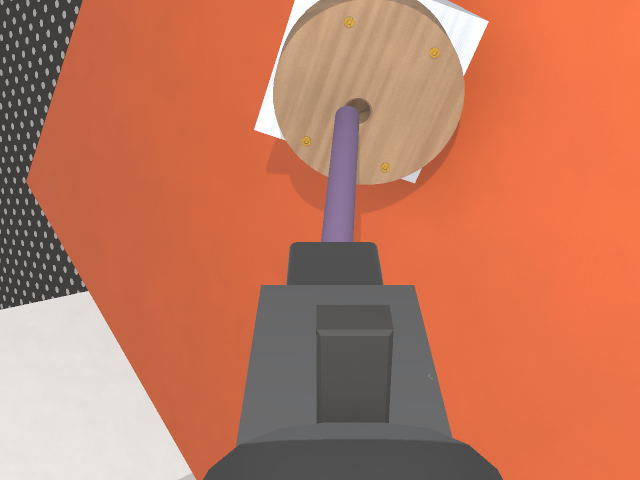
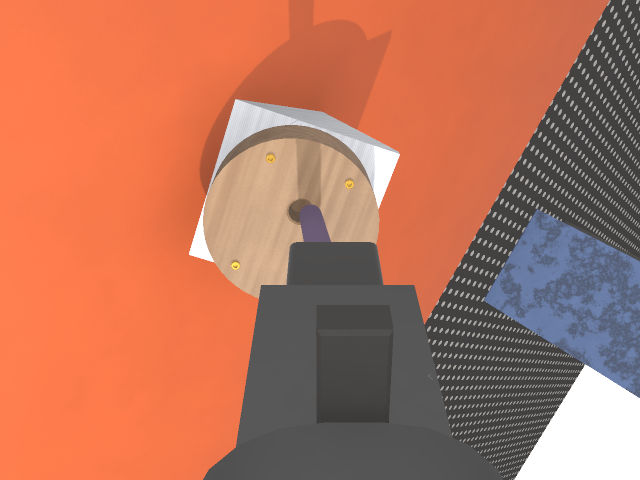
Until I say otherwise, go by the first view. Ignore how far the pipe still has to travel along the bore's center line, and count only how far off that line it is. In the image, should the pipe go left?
No

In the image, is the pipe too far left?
Yes

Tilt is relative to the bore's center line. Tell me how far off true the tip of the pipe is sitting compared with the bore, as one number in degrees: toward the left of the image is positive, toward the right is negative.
-3°

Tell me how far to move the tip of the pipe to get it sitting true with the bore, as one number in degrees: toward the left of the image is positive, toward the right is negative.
3°

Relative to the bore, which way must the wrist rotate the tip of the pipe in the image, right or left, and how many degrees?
Left, 3 degrees

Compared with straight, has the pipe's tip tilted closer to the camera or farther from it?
Closer to the camera.

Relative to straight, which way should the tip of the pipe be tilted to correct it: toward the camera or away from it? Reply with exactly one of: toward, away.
away
